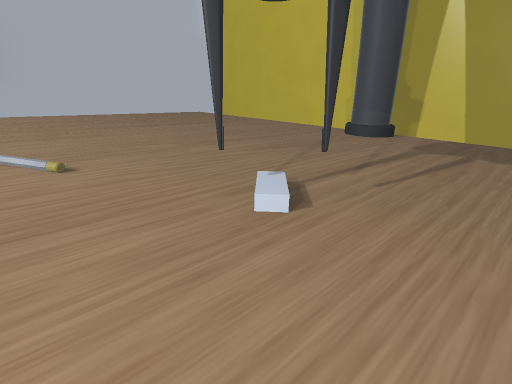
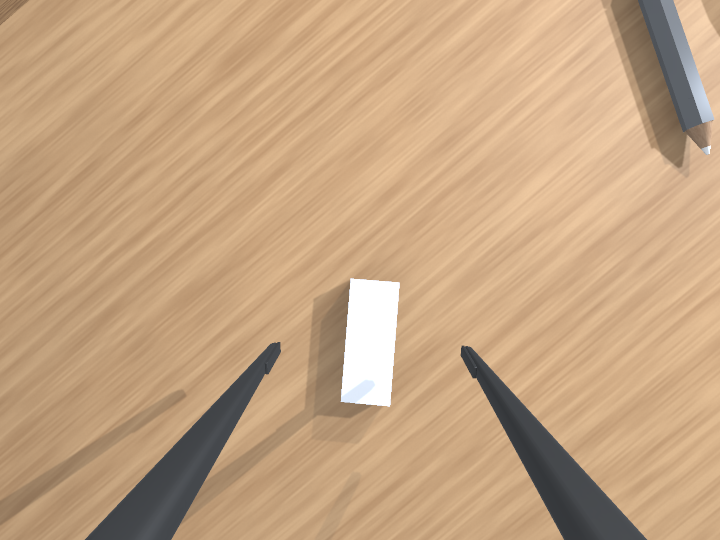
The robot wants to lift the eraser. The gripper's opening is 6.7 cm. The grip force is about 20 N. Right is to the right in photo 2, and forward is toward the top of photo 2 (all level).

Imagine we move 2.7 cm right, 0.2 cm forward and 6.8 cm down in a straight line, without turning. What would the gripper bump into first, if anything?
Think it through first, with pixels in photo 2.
Path of the gripper's tip: (370, 348) to (417, 320)
Height above the table: 3.4 cm to -3.4 cm
After 3.7 cm, a finger hits the table at (472, 336).
Answer: The table
